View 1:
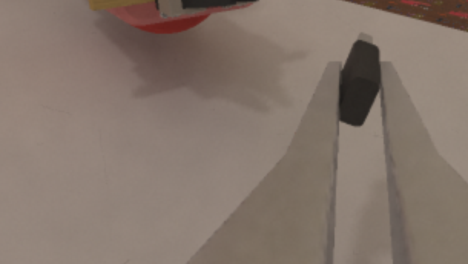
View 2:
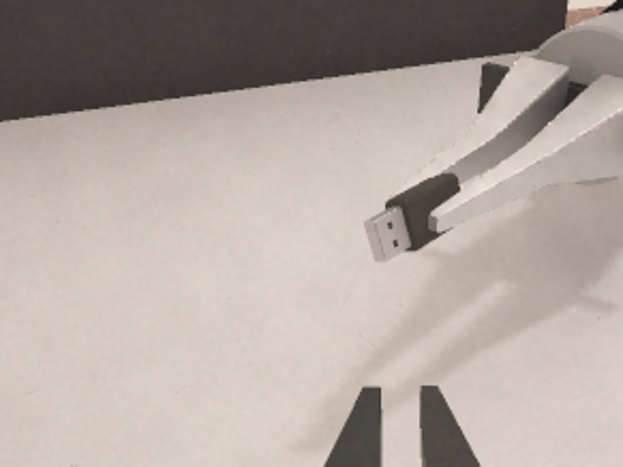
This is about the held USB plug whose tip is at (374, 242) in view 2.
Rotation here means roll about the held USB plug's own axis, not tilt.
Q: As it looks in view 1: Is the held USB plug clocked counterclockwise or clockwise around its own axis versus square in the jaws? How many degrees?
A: 21.5° clockwise
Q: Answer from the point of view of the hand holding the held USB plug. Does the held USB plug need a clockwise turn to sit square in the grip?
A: no
